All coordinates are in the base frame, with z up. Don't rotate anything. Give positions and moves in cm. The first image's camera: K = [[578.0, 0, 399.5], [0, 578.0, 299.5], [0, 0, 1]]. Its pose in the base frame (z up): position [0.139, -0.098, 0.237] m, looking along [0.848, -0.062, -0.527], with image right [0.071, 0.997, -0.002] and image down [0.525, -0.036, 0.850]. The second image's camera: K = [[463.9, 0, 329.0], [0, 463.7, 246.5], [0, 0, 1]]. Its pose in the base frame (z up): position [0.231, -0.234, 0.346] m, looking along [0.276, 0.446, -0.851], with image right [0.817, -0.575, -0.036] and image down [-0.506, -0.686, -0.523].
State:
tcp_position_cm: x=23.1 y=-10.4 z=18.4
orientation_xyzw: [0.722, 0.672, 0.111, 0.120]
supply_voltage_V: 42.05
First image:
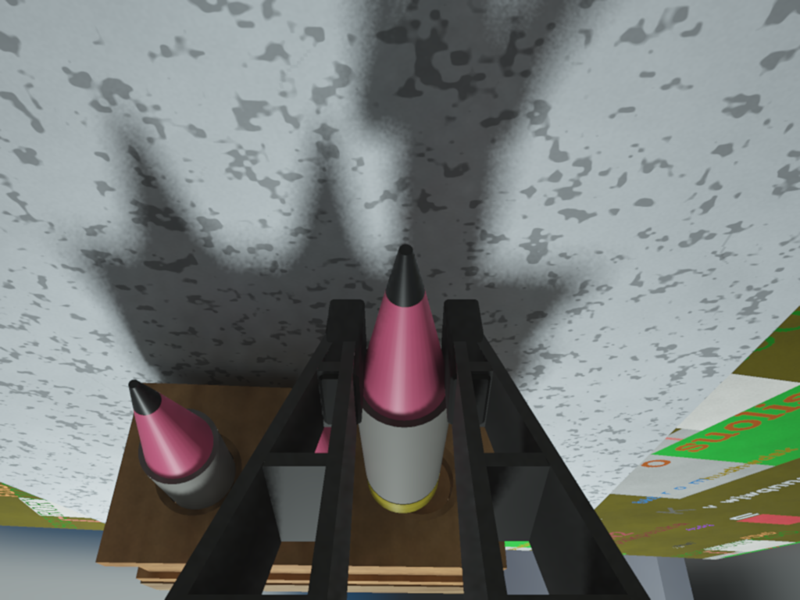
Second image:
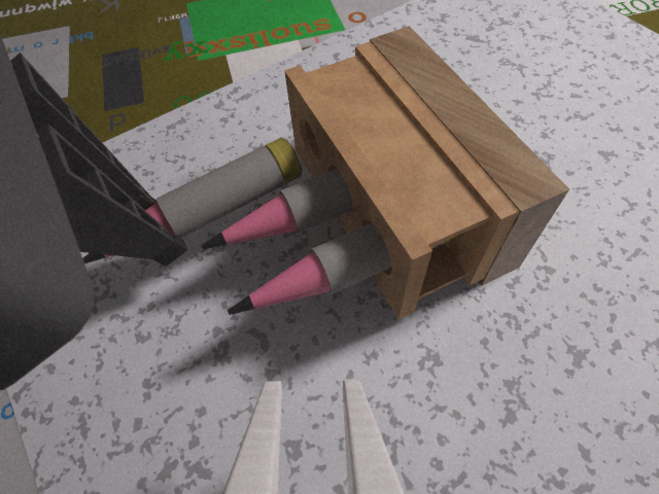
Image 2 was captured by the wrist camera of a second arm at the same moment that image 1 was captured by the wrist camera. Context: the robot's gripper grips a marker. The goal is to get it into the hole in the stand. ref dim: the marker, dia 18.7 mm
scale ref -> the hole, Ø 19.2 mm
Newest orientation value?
[0.722, 0.672, 0.111, 0.120]

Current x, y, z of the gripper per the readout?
x=23.1 y=-10.4 z=18.4

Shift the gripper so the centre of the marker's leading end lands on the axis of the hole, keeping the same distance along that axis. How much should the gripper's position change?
x=0.1 y=0.6 z=-0.3
